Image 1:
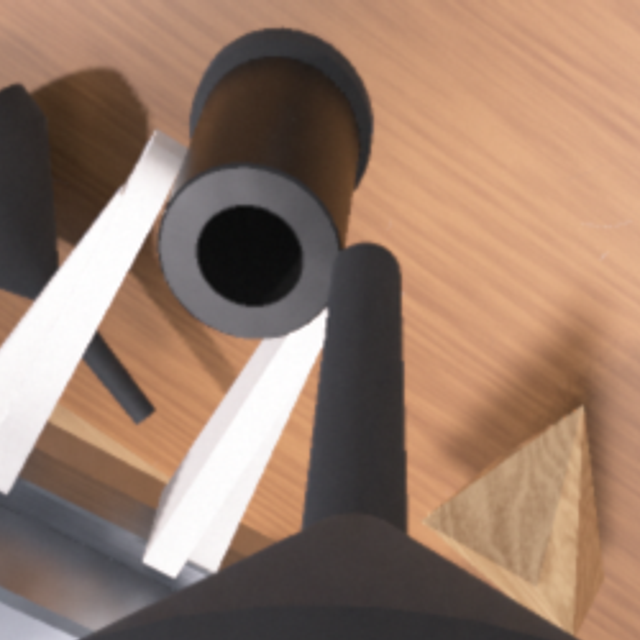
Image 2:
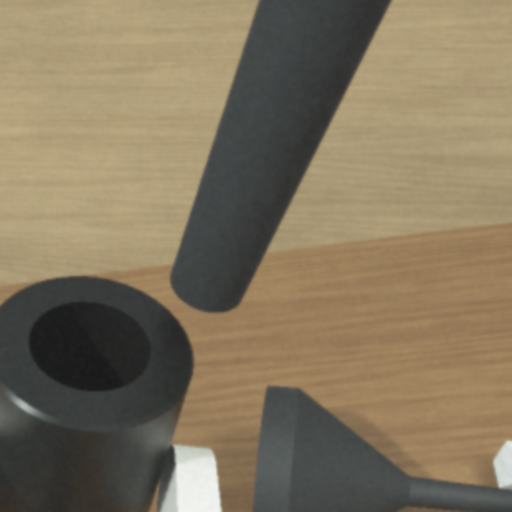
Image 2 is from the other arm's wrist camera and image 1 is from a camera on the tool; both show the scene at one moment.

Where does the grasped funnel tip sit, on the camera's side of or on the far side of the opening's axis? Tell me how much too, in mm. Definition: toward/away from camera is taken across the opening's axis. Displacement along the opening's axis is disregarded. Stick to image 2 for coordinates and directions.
far side, 8.6 mm

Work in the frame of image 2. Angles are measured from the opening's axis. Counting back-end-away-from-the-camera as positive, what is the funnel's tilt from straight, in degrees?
-2.0 degrees

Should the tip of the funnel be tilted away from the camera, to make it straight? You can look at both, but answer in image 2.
No

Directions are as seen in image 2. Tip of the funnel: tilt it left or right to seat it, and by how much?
Right by 4.1°
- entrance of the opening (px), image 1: [249, 257]
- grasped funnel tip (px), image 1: [366, 274]
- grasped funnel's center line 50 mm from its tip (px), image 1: [351, 603]
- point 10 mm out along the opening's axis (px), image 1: [238, 301]
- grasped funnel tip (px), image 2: [206, 285]
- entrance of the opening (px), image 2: [90, 344]
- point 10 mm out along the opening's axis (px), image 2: [103, 266]
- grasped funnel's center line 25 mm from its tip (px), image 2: [299, 57]
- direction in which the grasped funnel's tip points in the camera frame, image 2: [-0.15, 0.62, 0.77]
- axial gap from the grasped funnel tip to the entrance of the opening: 3.2 mm
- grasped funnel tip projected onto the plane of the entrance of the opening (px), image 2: [199, 308]
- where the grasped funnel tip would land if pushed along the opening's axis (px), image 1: [367, 260]

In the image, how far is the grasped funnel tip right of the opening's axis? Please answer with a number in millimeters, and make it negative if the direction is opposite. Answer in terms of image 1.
12.7

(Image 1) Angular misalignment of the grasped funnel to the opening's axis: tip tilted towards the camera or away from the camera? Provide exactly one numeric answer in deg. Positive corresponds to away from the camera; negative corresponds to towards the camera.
-3.8
